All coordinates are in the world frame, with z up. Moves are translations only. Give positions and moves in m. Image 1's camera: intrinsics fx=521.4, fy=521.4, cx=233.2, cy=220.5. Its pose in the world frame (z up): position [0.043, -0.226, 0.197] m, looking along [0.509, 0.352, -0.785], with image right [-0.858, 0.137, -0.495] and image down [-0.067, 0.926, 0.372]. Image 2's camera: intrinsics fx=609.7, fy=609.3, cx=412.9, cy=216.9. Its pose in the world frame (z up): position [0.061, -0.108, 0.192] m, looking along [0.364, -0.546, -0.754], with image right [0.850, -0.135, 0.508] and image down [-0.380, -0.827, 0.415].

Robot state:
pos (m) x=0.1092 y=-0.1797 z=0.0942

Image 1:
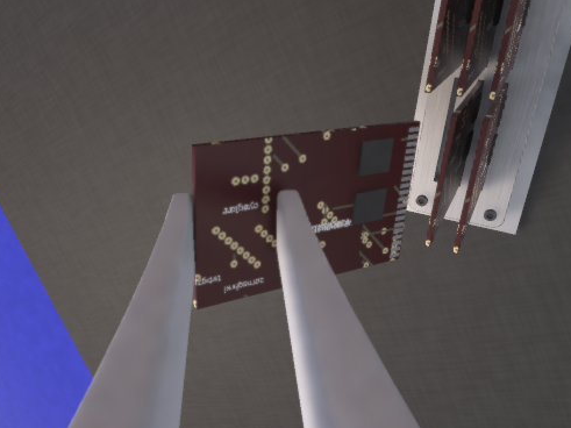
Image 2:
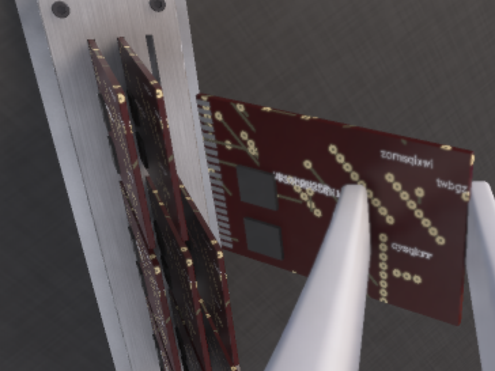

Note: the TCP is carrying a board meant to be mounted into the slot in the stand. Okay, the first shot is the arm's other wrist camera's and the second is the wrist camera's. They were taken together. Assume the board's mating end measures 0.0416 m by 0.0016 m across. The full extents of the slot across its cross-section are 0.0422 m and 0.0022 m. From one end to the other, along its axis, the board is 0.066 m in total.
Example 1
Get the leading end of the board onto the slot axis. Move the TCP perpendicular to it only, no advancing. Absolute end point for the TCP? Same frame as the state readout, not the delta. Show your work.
Now at x=0.1092 y=-0.1797 z=0.0942
Move by x=0.0011 y=-0.0008 z=0.0000
x: 0.1092 + 0.0011 = 0.1103
y: -0.1797 - 0.0008 = -0.1805
z: 0.0942 + 0.0000 = 0.0942
Answer: x=0.1103 y=-0.1805 z=0.0942
